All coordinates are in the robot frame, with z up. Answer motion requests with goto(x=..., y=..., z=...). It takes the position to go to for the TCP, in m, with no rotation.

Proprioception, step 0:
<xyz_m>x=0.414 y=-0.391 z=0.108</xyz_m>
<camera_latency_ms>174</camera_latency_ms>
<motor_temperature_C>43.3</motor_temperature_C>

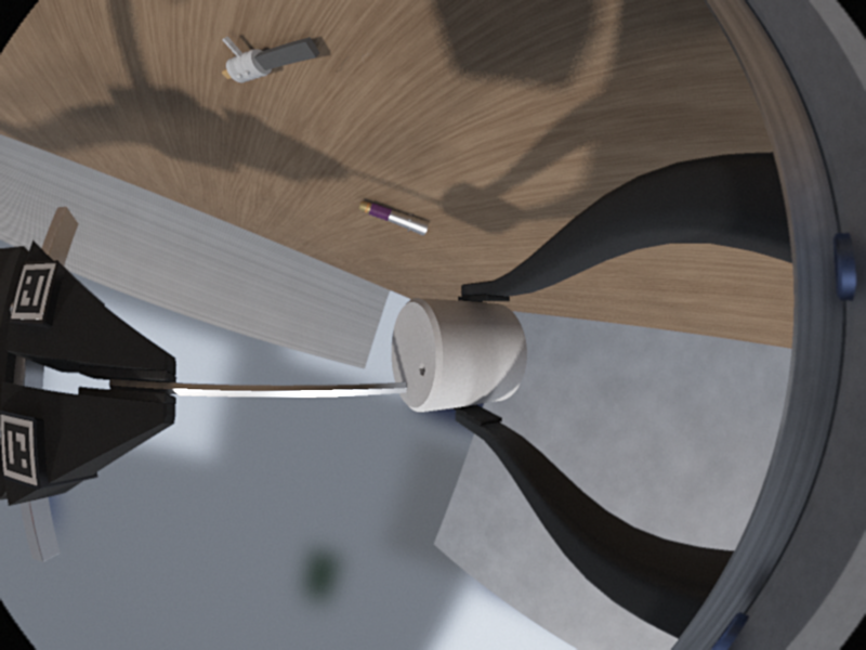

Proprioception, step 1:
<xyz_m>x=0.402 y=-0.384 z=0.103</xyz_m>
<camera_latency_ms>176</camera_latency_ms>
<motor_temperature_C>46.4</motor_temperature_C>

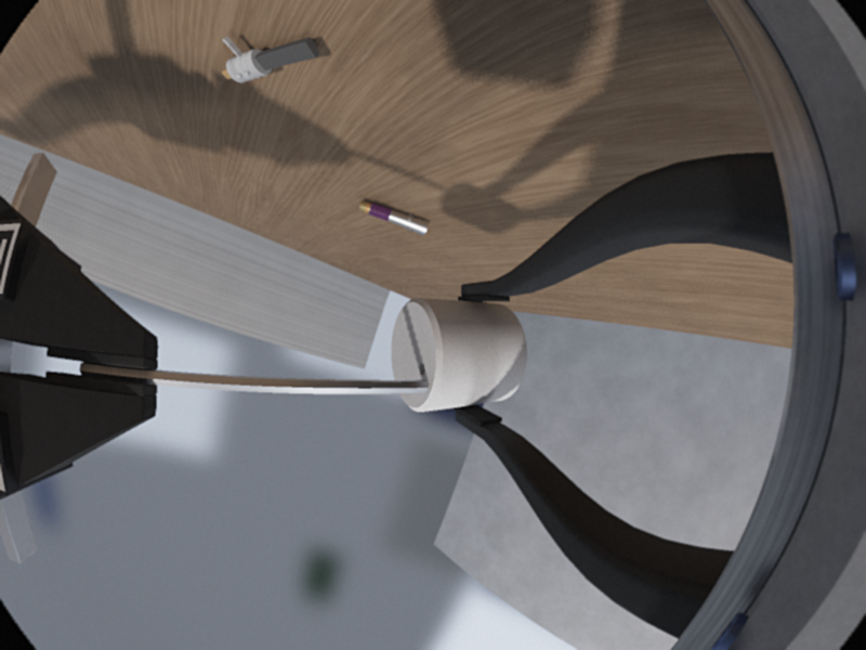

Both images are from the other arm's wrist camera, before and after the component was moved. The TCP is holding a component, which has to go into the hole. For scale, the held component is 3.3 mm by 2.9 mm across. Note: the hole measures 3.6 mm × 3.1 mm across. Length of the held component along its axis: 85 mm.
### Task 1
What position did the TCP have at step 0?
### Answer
x=0.414 y=-0.391 z=0.108
